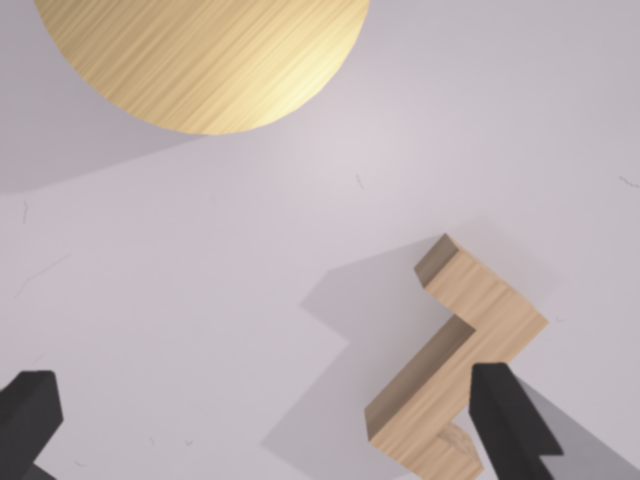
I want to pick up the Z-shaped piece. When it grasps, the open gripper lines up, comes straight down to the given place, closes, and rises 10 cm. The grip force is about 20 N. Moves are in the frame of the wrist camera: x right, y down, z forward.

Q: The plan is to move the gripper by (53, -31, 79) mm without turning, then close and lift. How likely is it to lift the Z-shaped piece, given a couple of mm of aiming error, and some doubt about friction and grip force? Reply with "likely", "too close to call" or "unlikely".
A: unlikely

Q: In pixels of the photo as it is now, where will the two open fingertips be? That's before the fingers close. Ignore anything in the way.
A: (340, 230) and (565, 226)

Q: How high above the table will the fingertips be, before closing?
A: 11 mm

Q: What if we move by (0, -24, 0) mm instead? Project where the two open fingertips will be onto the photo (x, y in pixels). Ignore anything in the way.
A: (60, 261) and (469, 254)

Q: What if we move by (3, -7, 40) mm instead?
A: (147, 321) and (436, 316)

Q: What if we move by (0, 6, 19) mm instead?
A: (103, 397) and (444, 391)

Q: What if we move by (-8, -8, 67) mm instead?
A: (141, 306) and (383, 302)
